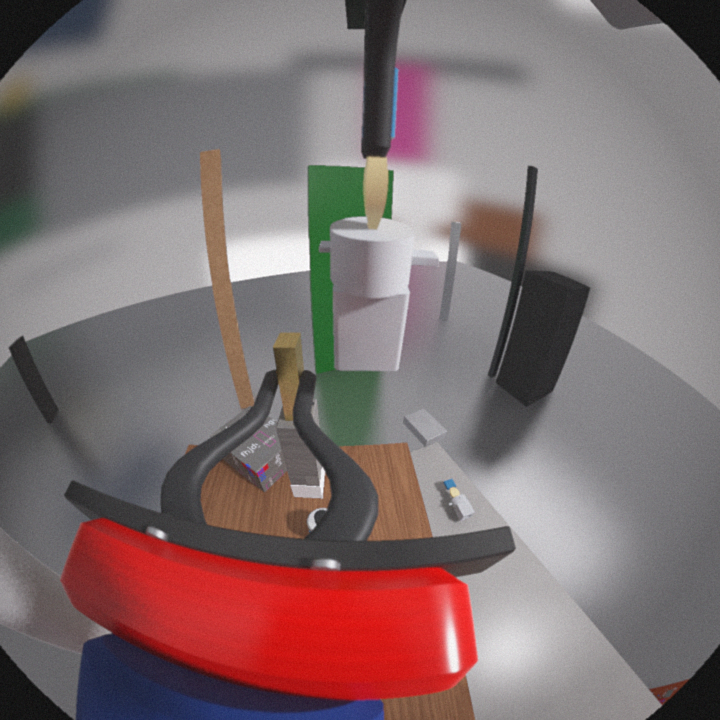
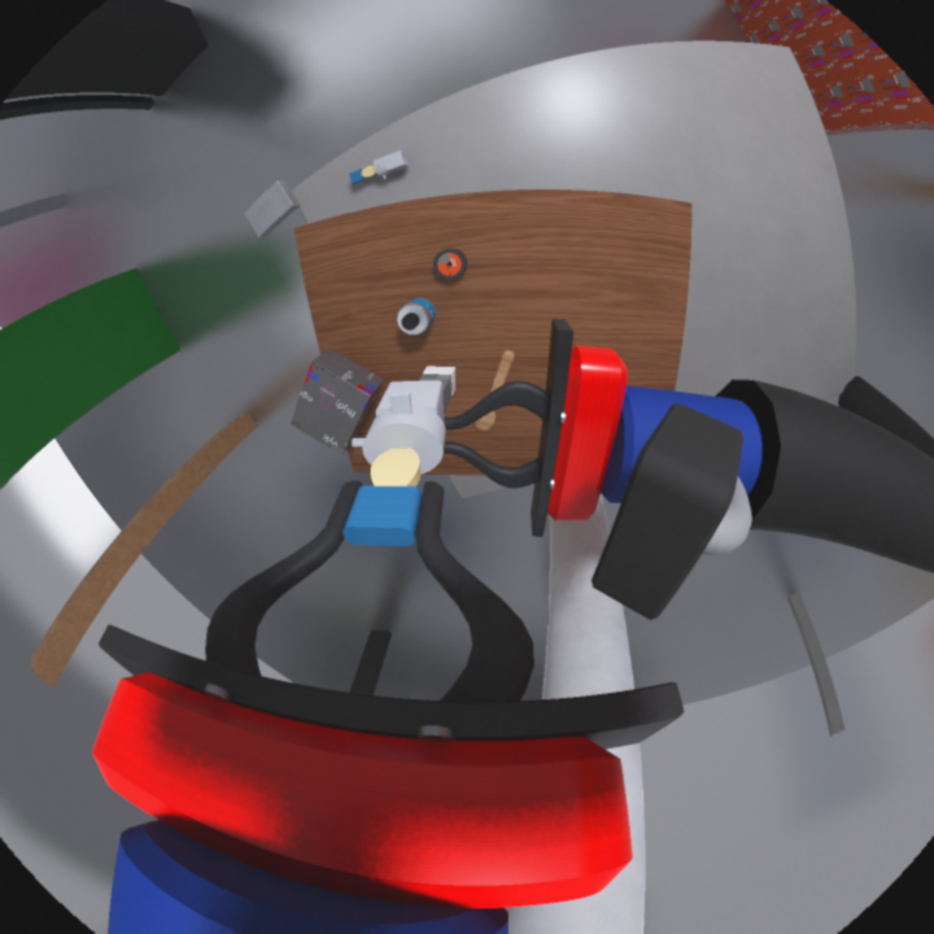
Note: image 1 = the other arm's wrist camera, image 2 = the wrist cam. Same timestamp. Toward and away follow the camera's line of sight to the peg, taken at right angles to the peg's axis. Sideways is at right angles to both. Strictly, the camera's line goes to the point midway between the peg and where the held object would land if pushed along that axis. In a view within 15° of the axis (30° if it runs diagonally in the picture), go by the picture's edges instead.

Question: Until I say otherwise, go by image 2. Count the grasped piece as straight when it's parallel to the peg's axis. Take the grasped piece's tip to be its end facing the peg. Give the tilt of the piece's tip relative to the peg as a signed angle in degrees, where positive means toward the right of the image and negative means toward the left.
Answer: -6°
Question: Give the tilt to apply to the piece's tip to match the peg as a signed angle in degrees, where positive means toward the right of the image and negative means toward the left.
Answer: +6°
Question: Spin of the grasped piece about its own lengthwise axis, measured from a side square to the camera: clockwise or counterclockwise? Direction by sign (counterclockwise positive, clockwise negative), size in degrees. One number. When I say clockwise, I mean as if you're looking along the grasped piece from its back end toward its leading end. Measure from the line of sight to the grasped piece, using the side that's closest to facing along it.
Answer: 21
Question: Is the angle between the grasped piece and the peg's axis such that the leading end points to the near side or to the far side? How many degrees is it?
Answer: Far side, 4 degrees
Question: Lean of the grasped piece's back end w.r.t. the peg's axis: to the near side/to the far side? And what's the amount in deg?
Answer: Near side, 4 degrees
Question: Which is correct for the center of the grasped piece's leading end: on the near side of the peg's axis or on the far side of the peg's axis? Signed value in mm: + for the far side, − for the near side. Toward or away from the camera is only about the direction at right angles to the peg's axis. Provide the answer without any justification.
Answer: -25.8
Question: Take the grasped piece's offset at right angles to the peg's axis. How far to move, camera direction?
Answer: 25.8 mm away from the camera.
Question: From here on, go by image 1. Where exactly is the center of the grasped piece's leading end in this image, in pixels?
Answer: (365, 348)
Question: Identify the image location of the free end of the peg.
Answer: (287, 339)
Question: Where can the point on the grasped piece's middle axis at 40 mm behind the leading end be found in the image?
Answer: (373, 204)
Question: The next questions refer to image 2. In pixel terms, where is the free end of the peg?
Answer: (403, 451)
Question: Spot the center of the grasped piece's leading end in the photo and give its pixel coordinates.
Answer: (417, 401)
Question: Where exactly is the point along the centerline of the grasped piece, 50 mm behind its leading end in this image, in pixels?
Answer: (393, 482)
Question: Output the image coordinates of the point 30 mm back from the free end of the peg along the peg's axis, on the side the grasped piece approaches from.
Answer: (381, 496)
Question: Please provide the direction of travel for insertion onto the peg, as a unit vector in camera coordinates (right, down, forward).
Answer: [0.14, -0.59, 0.79]
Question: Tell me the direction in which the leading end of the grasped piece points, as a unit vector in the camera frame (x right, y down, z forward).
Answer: [0.02, -0.59, 0.81]
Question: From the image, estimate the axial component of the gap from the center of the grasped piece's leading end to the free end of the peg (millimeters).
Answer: 1.9 mm
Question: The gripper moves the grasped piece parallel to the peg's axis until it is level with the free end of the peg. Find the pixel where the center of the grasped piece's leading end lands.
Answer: (418, 399)
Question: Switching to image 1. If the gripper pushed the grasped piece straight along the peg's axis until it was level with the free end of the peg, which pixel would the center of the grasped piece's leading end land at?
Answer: (365, 354)
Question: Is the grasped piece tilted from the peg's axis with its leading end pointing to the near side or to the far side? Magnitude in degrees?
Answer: Far side, 7 degrees
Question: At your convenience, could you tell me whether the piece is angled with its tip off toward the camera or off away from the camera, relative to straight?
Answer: Away
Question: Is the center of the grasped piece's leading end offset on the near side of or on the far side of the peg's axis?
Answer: Near side
